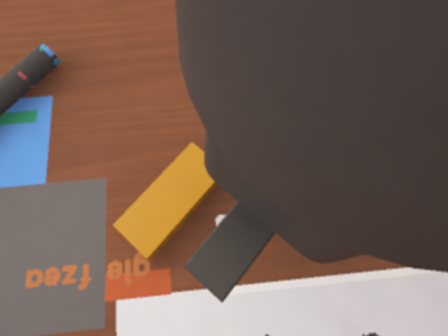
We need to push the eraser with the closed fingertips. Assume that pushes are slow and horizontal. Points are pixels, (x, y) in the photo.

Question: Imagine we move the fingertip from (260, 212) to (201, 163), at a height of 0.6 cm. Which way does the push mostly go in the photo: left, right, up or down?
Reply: left

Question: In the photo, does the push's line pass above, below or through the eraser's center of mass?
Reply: Above it

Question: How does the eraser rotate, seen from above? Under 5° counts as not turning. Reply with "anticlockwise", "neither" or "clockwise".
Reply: anticlockwise
